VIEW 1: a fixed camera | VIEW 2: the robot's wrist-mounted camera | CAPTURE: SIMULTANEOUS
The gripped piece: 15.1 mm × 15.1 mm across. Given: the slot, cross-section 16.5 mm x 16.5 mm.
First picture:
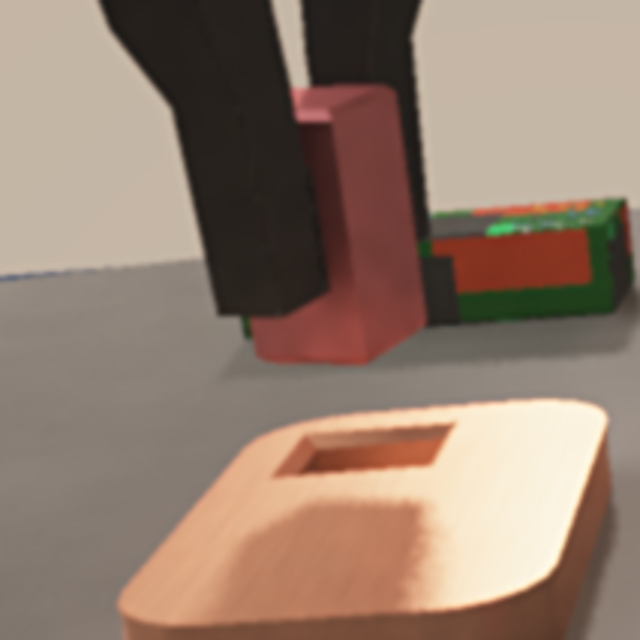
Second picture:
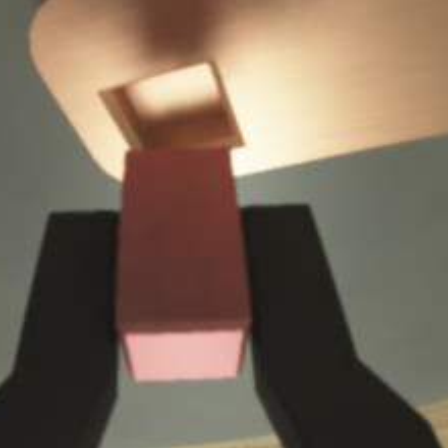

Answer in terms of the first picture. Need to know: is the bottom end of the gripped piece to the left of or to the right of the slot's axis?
left

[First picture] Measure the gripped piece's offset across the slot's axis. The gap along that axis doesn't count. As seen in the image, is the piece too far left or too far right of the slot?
Too far left

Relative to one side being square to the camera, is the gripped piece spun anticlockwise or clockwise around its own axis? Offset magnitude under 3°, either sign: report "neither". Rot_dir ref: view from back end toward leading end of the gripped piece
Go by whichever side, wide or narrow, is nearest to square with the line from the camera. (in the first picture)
clockwise

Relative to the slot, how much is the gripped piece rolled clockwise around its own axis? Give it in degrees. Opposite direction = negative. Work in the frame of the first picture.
18

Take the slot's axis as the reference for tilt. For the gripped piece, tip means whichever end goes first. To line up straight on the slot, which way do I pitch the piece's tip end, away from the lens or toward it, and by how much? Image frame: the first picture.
Toward the lens, 3°

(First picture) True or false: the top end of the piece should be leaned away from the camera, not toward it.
True
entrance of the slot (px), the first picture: x=366, y=449
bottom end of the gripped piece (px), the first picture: x=343, y=347
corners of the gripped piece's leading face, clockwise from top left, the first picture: x=268, y=362, x=323, y=330, x=416, y=332, x=364, y=365
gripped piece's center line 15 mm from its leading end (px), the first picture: x=324, y=223
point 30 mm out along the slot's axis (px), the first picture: x=330, y=201
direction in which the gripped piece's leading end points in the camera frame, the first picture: [0.11, 0.90, 0.42]
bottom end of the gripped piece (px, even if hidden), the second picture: x=178, y=179
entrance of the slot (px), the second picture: x=174, y=119
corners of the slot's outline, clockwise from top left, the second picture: x=109, y=96, x=207, y=70, x=235, y=142, x=147, y=162
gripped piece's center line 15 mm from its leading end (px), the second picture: x=181, y=261
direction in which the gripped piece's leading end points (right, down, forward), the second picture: [-0.06, -0.78, 0.63]
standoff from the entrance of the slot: 12.9 mm
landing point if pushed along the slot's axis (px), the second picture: x=180, y=122
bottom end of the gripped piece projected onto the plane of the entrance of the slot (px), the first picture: x=358, y=451
